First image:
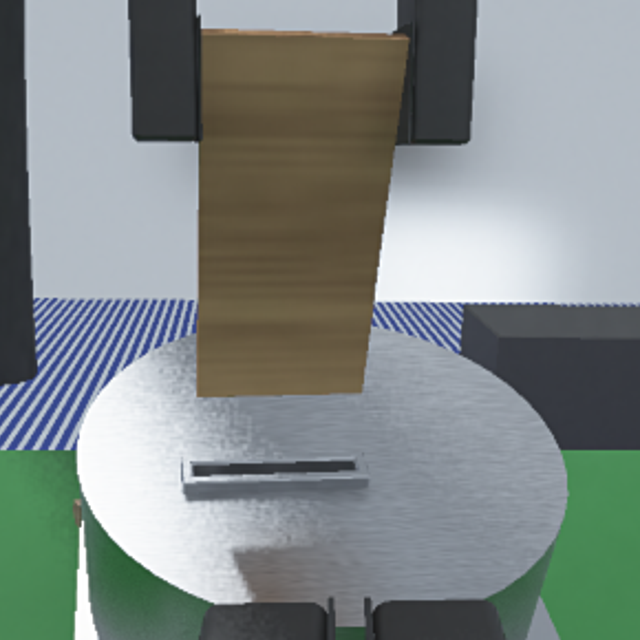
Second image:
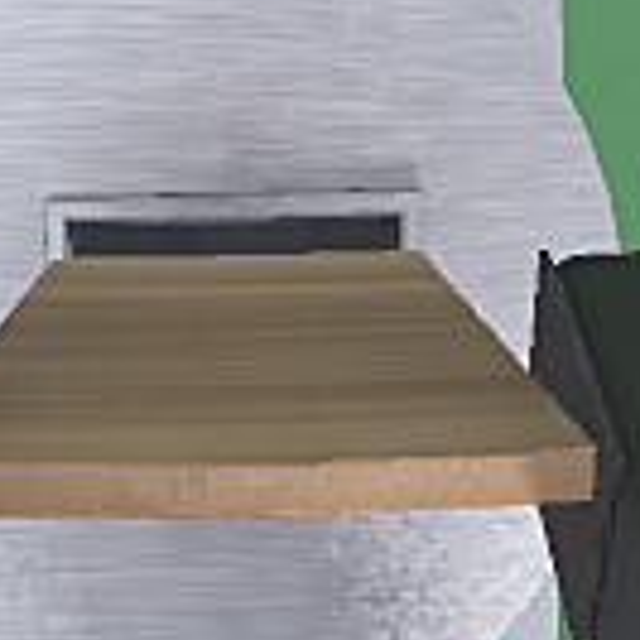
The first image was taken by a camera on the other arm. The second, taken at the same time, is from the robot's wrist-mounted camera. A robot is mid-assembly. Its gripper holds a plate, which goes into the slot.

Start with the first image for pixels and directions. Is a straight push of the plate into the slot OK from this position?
Yes. It's lined up and straight, so guide it straight in.
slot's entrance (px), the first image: [275, 466]
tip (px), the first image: [279, 392]
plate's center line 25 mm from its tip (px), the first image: [286, 303]
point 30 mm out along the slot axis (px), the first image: [282, 369]
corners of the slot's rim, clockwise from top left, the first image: [193, 463], [353, 457], [357, 469], [194, 474]
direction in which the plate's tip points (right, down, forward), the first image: [-0.06, 0.80, 0.60]
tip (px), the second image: [237, 269]
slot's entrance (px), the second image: [235, 238]
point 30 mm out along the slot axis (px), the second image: [235, 274]
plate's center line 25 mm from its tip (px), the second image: [238, 308]
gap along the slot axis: 22.9 mm
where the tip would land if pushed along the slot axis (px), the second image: [236, 242]
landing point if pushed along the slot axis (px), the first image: [274, 464]
